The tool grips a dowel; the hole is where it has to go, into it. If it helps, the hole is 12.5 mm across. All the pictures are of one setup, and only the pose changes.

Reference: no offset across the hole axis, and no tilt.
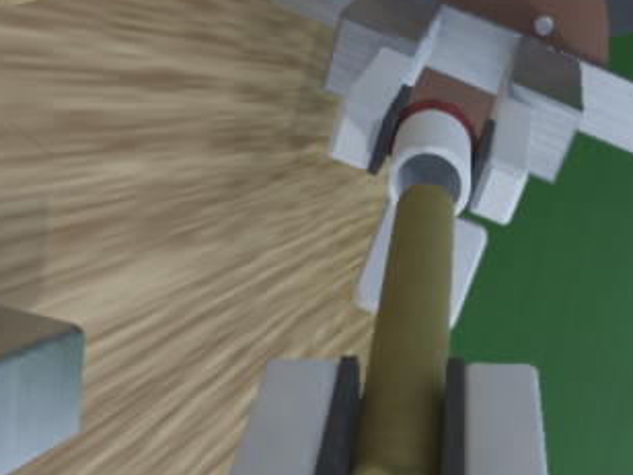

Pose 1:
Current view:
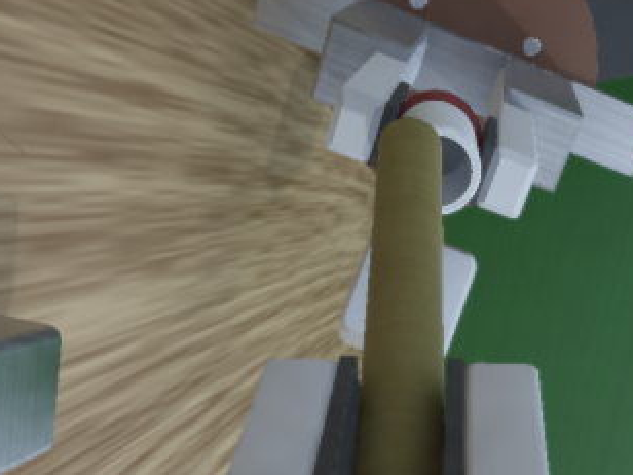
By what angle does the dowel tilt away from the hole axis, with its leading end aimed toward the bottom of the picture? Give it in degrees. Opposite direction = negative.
-16

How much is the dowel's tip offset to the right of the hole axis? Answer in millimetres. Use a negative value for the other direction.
-4.3

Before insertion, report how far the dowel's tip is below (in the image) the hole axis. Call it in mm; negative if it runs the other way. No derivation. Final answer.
-5.6

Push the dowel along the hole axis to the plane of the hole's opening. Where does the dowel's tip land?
(410, 139)

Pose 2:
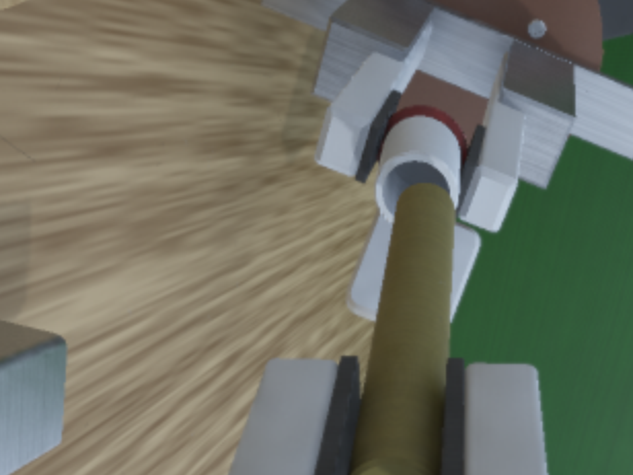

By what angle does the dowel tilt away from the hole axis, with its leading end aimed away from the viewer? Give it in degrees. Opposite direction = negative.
0

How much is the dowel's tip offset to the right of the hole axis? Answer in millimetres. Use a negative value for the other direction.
2.1

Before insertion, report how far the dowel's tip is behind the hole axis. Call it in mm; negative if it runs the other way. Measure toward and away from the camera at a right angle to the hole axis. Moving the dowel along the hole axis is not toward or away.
-0.5

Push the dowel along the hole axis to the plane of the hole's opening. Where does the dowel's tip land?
(427, 192)

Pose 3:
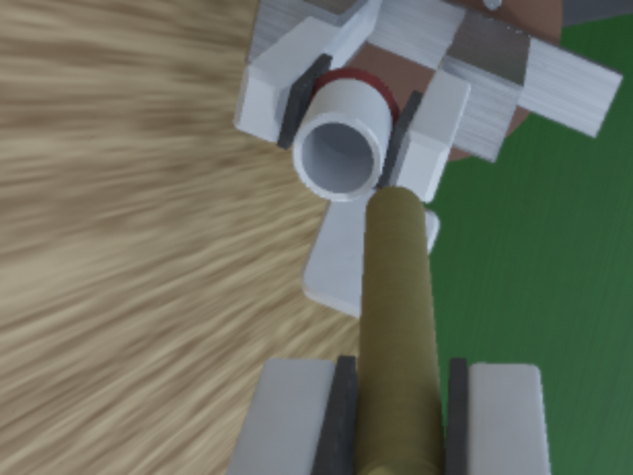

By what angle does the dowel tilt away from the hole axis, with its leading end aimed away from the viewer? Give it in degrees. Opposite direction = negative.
2

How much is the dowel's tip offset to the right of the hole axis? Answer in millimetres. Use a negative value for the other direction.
11.9

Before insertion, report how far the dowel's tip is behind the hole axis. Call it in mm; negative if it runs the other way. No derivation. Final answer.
5.6

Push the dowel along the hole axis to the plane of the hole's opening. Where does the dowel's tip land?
(395, 208)

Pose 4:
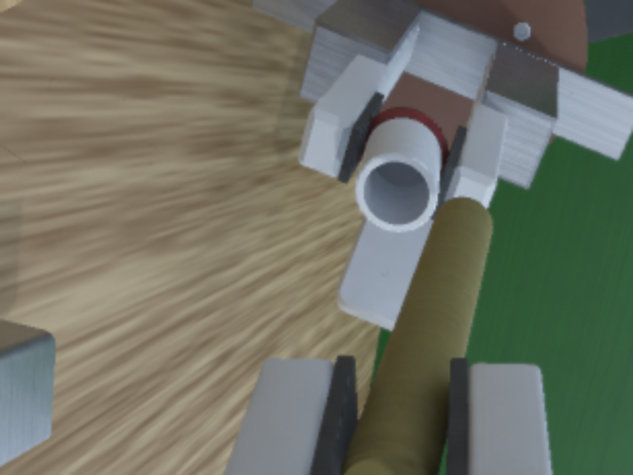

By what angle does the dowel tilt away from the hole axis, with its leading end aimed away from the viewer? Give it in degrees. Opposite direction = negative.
2

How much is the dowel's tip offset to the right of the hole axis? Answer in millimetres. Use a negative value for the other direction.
12.8

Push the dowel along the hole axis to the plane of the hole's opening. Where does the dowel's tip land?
(464, 197)

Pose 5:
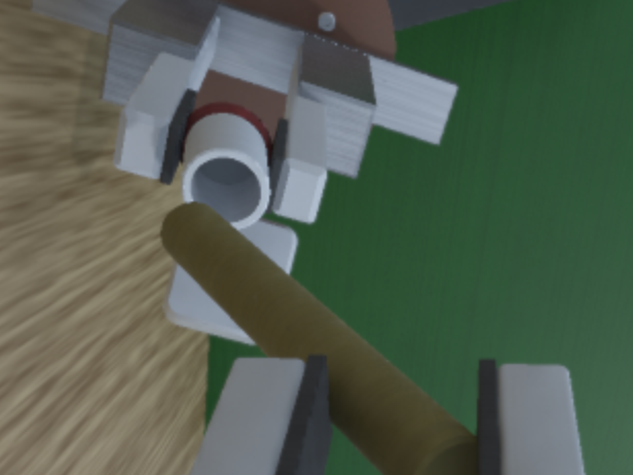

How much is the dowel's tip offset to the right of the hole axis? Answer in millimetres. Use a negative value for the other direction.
-5.5

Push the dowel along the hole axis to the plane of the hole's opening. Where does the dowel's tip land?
(194, 190)

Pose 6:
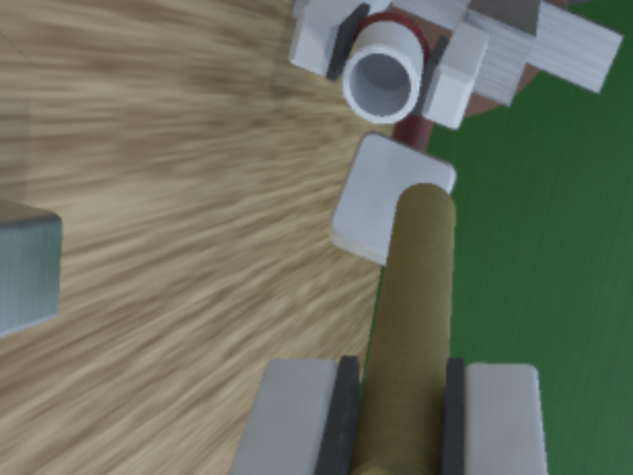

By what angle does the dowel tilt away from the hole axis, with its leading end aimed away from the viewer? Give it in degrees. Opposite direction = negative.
0

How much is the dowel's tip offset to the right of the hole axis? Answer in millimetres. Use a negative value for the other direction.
12.8

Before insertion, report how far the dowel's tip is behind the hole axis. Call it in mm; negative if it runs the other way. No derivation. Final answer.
8.2

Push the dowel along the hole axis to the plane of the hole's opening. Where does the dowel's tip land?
(433, 139)

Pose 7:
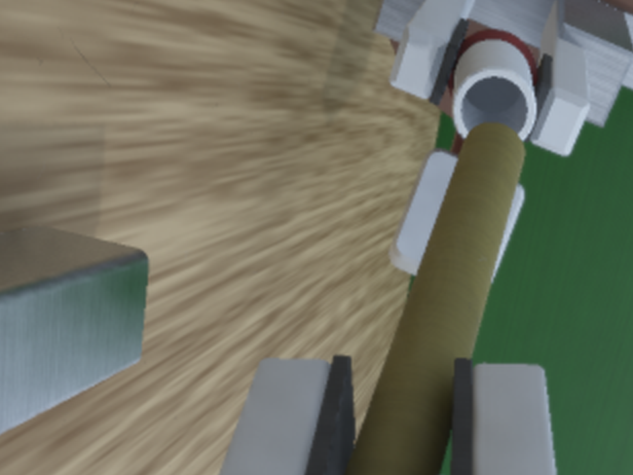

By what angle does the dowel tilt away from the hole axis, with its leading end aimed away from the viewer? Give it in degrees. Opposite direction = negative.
-11

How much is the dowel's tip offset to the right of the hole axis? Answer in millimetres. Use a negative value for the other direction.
-0.3

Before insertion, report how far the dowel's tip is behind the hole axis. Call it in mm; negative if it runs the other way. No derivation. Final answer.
0.1

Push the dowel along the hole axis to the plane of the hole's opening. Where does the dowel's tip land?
(492, 111)
